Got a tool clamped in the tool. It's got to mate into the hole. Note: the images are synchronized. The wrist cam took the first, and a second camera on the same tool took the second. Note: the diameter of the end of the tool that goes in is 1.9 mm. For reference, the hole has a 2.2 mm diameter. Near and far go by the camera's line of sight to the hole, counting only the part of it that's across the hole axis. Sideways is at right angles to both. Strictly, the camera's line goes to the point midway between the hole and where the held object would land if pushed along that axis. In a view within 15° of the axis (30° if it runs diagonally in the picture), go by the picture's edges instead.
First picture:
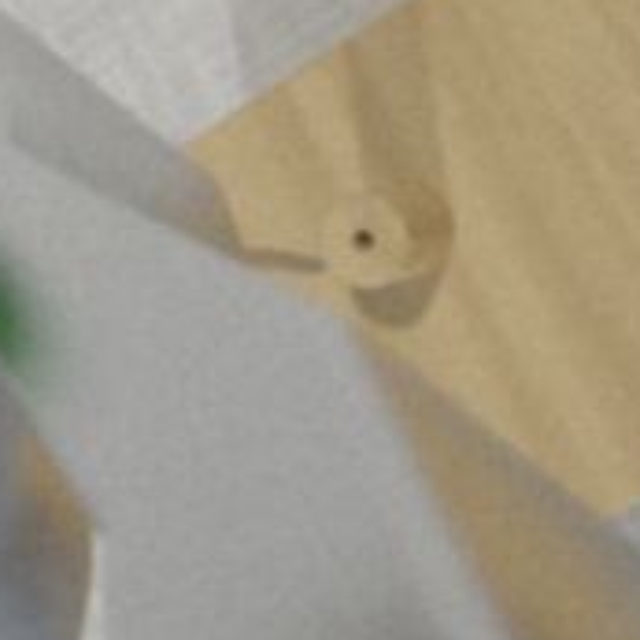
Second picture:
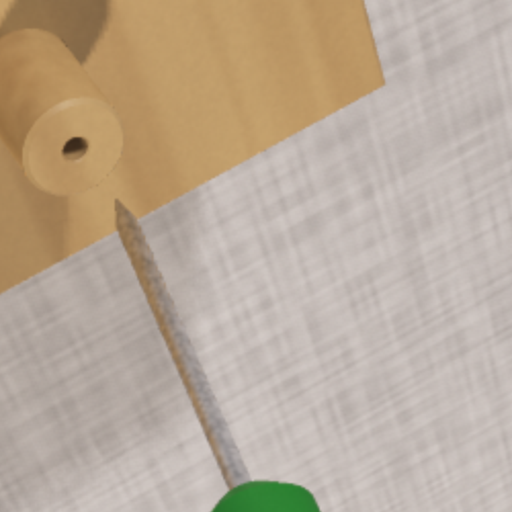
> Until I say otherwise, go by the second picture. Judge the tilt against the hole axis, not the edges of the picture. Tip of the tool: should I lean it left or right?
Left.
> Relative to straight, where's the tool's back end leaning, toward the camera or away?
It's leaning away from the camera.
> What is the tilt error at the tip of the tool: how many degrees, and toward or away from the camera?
5° toward the camera
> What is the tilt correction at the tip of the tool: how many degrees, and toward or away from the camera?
5° away from the camera
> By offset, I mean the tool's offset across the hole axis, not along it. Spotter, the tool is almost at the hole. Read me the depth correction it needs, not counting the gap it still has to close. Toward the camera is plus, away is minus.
-2 mm
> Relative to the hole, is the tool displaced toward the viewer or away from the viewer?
Toward the viewer
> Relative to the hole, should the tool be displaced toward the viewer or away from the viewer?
Away from the viewer
